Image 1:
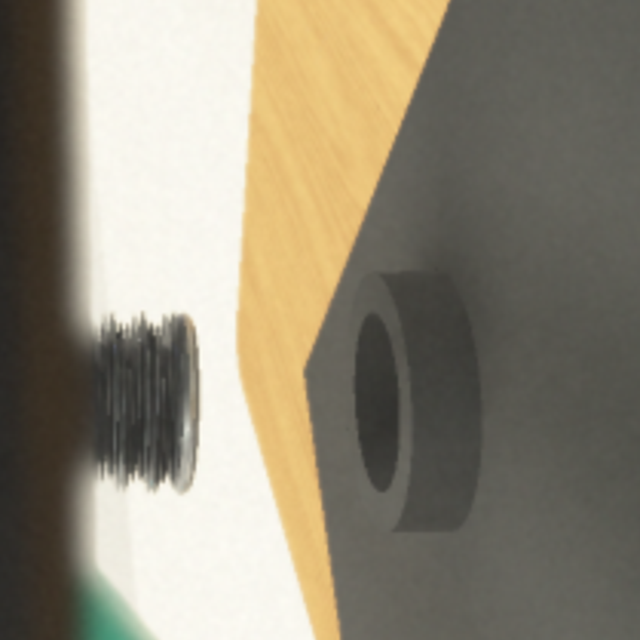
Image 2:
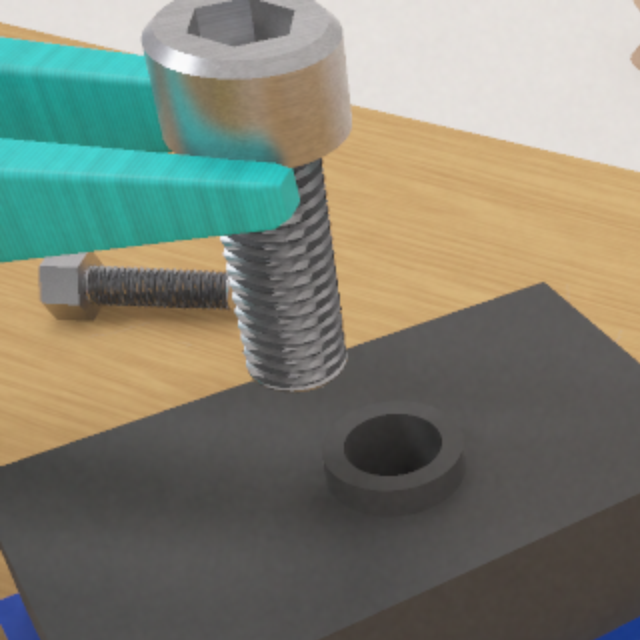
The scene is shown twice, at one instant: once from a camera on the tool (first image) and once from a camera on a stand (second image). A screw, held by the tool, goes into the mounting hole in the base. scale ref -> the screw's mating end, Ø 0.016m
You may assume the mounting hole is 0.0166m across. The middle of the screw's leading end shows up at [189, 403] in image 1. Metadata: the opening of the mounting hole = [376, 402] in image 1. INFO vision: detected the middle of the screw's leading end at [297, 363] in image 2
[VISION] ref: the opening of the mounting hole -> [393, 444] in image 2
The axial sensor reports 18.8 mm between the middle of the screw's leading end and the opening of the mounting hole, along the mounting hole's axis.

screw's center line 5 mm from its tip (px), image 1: [129, 402]
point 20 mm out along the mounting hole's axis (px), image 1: [157, 408]
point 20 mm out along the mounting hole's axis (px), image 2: [382, 348]
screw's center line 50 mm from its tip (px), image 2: [248, 63]
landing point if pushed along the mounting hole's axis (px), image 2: [313, 453]
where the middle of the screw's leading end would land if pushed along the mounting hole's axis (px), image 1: [415, 397]

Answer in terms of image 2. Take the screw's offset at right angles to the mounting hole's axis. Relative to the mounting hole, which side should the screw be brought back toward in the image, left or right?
Right

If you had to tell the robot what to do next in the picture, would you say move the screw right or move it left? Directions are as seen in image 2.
I'd say move it right.

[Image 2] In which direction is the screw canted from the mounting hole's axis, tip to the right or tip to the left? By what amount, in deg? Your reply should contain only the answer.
0°

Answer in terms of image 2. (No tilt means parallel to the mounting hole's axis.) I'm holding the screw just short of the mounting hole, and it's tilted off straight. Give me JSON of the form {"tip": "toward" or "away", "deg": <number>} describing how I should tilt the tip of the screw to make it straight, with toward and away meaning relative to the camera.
{"tip": "toward", "deg": 3}

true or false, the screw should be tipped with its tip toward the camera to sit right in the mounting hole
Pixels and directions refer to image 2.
true
